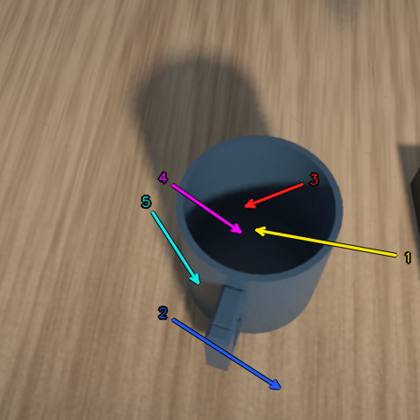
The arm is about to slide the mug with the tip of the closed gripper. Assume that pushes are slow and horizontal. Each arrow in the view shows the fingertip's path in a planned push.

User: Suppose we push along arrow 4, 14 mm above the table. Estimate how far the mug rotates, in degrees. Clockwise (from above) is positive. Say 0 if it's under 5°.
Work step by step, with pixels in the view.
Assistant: The push goes from [172, 185] to [239, 231].
In the view, it goes mostly right.
The center of mass is at [251, 254]. Projected to the push's height, it's at [249, 269].
The push's line passes above the center of mass.
Pushing right, above the center of mass, turns it clockwise.
Answer: 19
